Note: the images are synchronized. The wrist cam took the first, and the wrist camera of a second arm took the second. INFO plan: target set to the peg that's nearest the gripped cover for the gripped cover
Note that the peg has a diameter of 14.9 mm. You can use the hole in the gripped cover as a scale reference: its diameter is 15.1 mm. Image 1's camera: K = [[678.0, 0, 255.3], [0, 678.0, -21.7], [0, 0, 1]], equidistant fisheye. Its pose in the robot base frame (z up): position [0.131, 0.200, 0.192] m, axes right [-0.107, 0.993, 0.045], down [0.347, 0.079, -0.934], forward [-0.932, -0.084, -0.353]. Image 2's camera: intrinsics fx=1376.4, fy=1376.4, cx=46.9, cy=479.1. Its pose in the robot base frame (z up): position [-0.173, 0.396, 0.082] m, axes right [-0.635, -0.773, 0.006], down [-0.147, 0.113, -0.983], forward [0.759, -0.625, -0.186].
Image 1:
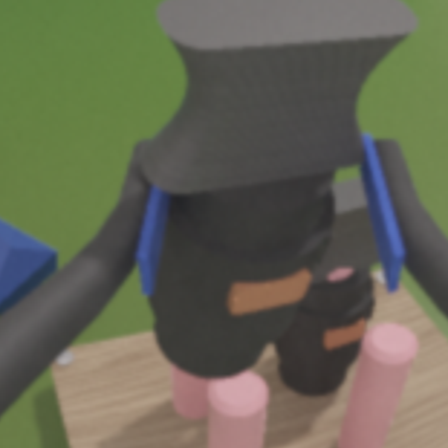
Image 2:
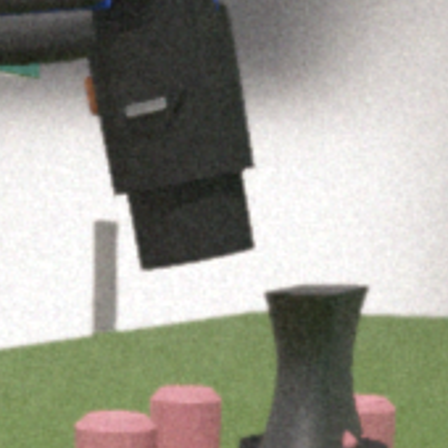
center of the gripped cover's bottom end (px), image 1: (210, 331)
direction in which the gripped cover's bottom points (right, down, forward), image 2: [0.20, 0.96, 0.18]
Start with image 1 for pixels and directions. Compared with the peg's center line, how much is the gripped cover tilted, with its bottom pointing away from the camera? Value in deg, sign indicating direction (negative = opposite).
9
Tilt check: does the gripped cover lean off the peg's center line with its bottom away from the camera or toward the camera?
away
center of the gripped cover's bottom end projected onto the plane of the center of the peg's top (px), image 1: (210, 396)
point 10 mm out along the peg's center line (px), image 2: (187, 341)
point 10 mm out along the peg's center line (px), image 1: (239, 365)
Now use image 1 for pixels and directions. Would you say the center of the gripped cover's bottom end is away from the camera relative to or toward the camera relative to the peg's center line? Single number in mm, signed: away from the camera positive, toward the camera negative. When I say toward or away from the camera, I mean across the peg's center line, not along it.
-2.9
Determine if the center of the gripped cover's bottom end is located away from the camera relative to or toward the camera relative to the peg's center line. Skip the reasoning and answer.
toward
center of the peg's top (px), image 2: (186, 388)
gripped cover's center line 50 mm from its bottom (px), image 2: (154, 18)
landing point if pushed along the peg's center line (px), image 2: (194, 384)
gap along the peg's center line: 26.5 mm
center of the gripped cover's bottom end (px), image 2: (197, 260)
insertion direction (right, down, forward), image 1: [-0.04, 0.93, 0.35]
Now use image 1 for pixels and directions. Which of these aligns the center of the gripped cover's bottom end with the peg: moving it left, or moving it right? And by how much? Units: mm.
right, 6.6 mm
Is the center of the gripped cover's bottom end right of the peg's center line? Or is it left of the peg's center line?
left
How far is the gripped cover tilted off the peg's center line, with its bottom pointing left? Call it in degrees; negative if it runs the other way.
8
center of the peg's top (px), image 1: (237, 388)
